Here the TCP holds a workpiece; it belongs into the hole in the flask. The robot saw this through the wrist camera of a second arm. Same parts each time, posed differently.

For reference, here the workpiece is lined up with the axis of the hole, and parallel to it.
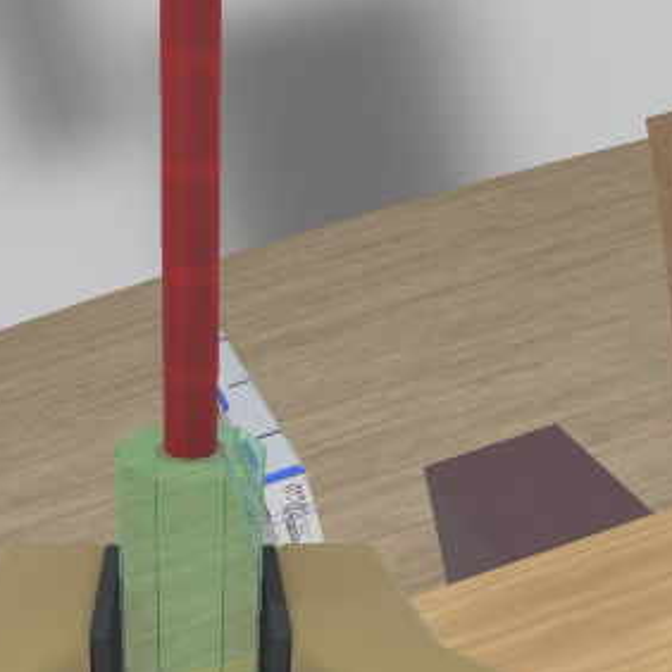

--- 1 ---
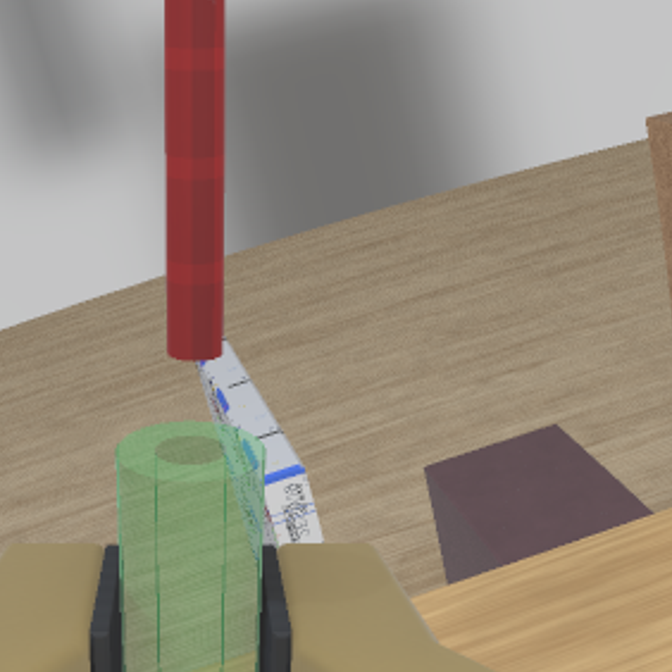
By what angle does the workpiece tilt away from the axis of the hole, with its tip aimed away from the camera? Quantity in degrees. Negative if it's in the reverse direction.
0
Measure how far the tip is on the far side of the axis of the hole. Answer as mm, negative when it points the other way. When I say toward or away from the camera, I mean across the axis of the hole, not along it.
0.0
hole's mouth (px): (190, 449)
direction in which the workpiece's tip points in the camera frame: [0.00, 0.87, 0.50]

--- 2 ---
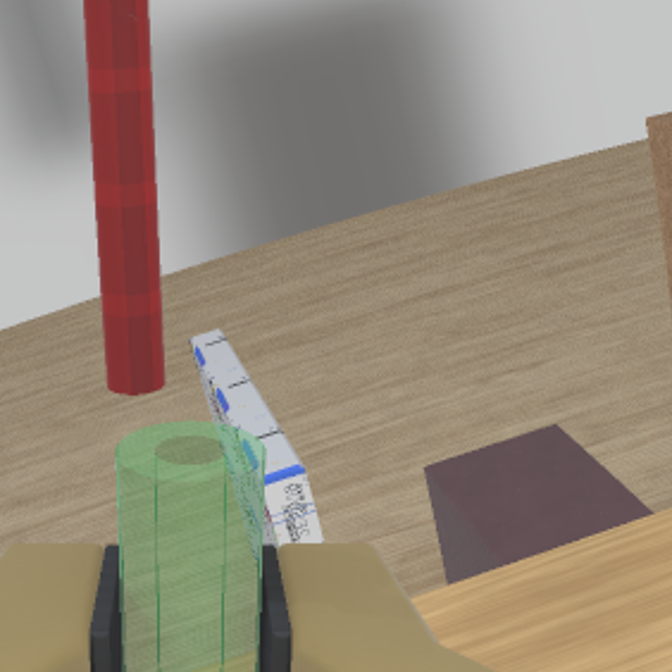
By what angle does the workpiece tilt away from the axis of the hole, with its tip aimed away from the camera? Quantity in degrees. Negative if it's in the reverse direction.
+2
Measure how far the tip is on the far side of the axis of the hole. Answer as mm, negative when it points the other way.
-4.7
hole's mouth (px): (190, 449)
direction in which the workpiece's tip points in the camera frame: [0.03, 0.85, 0.53]

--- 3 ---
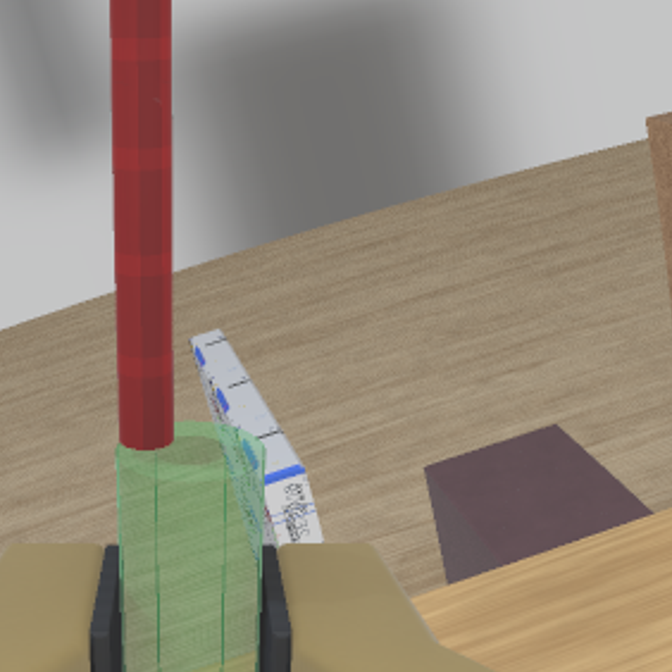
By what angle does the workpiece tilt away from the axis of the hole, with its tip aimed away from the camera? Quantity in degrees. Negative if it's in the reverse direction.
0
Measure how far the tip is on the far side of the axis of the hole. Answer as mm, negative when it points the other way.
-0.3
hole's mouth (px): (190, 449)
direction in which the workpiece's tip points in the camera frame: [0.00, 0.86, 0.50]

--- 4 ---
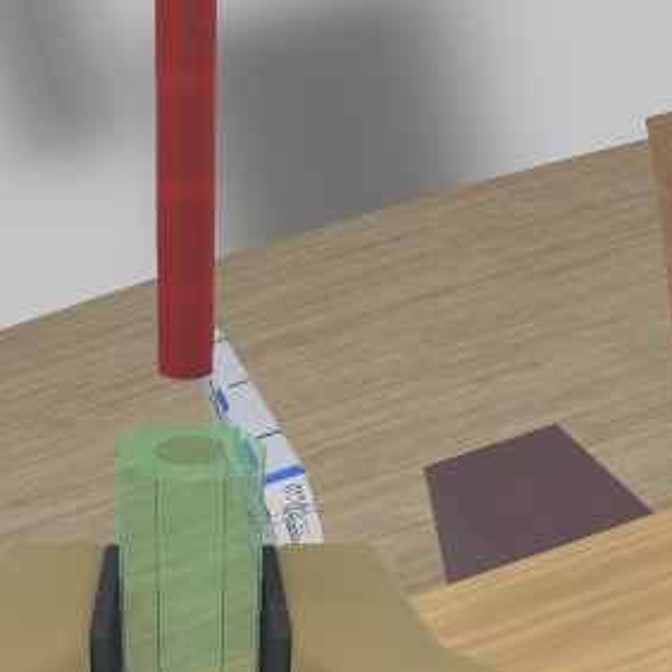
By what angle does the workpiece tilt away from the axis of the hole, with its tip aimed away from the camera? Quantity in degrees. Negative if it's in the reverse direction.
0
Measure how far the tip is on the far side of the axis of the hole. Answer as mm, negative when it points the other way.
+0.3
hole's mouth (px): (190, 449)
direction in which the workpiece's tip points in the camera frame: [0.00, 0.86, 0.51]

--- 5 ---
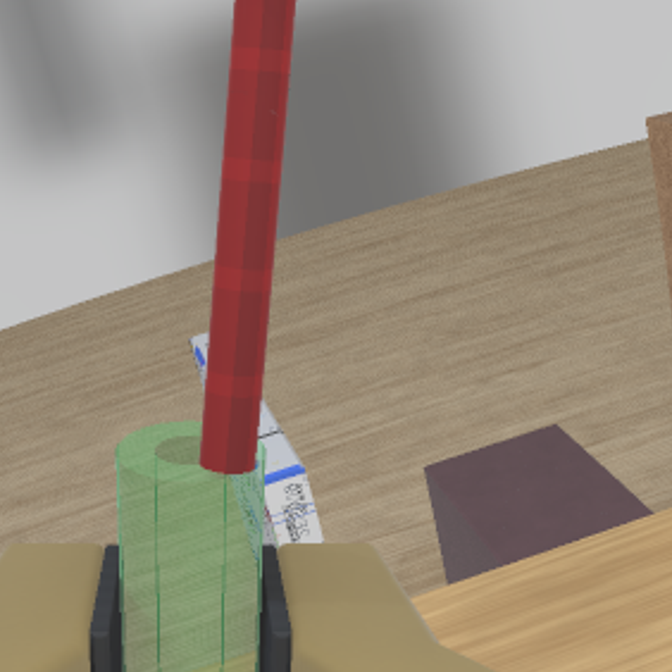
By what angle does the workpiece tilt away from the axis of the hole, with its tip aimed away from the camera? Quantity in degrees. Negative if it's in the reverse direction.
-6
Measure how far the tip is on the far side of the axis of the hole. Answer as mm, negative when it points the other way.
-3.8
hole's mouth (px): (190, 449)
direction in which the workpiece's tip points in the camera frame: [-0.07, 0.91, 0.41]

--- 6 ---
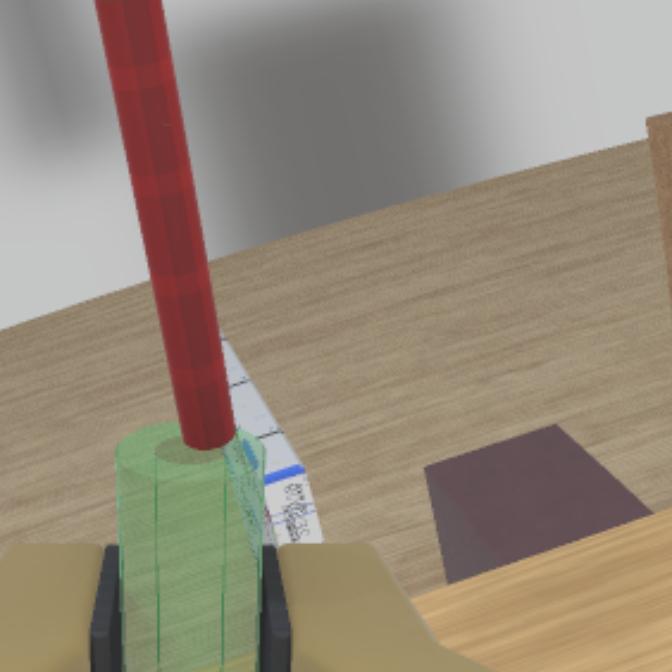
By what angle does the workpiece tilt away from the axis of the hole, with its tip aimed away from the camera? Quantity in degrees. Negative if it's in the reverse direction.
+12
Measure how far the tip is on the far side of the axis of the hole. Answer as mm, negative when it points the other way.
+0.5
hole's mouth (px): (190, 449)
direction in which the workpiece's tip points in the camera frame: [0.16, 0.73, 0.67]

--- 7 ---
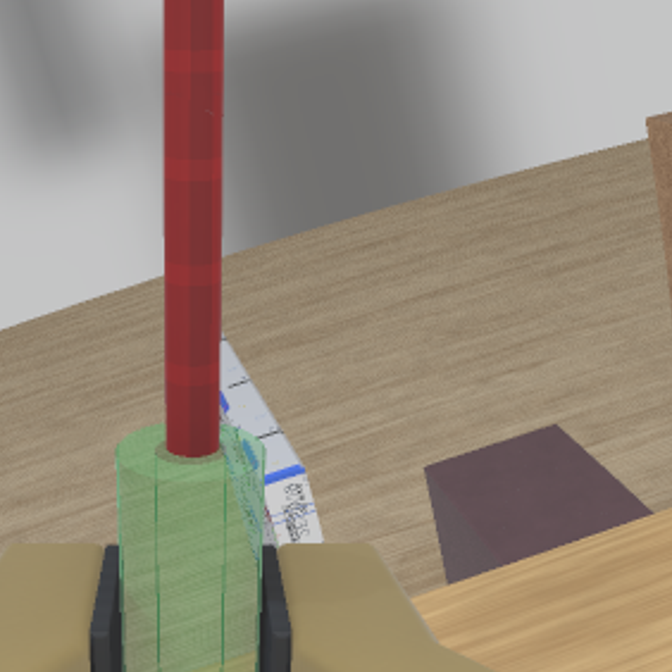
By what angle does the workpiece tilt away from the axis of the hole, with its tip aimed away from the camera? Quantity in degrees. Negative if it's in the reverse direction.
0
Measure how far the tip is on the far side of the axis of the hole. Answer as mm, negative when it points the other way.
+0.4
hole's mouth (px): (190, 449)
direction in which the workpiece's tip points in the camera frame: [0.00, 0.86, 0.51]
